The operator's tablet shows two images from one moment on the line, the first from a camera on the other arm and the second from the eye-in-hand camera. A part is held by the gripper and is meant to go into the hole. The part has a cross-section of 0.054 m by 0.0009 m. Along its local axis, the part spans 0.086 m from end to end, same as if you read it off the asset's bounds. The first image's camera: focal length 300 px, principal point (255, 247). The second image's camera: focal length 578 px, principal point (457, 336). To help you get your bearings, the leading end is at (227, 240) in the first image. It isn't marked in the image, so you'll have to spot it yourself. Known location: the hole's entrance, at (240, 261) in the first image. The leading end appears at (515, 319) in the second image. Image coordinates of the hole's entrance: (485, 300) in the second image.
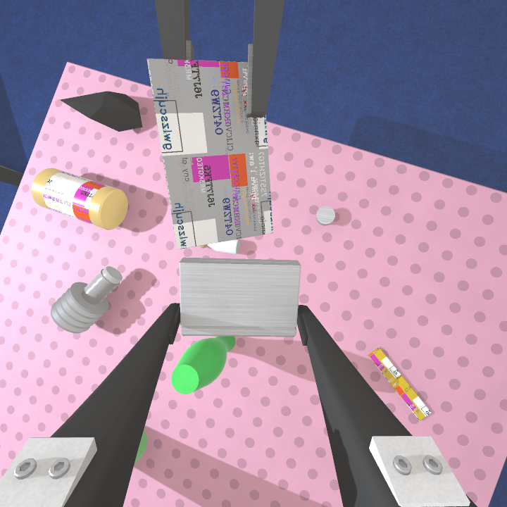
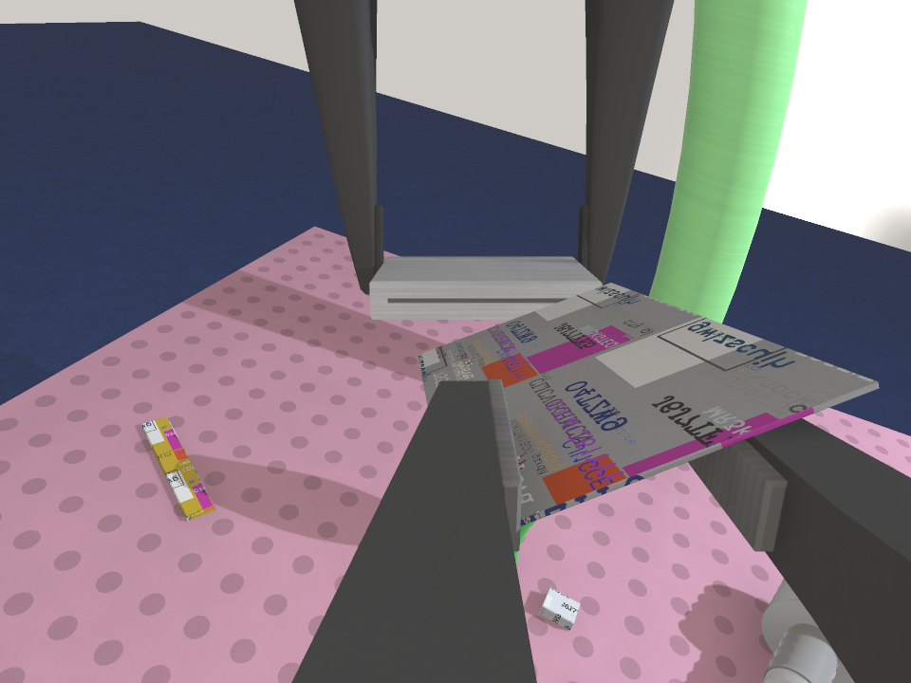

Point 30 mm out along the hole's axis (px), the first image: (242, 205)
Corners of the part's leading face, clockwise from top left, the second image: (422, 352), (605, 284), (606, 287), (424, 355)
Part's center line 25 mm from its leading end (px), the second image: (539, 342)
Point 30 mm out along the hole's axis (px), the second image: (491, 332)
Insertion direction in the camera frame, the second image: [0.00, -0.30, 0.95]
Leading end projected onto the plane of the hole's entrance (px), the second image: (511, 309)
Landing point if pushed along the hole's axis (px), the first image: (227, 259)
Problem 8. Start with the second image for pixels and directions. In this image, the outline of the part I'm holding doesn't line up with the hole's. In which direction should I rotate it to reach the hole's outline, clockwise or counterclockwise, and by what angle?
Clockwise, 19°.
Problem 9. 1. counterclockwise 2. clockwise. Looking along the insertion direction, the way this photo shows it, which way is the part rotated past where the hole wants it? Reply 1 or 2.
1
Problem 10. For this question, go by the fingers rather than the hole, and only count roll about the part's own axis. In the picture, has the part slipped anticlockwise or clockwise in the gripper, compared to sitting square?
anticlockwise
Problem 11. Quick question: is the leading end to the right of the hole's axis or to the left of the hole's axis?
Right
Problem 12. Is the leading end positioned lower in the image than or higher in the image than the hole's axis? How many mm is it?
2 mm lower
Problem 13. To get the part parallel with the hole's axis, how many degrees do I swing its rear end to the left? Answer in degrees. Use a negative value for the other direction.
7
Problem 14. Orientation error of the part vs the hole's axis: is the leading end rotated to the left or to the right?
Left
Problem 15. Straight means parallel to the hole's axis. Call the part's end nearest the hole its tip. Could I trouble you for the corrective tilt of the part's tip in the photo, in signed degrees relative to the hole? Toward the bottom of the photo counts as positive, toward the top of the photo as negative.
-4°
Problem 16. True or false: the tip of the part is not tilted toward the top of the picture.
True
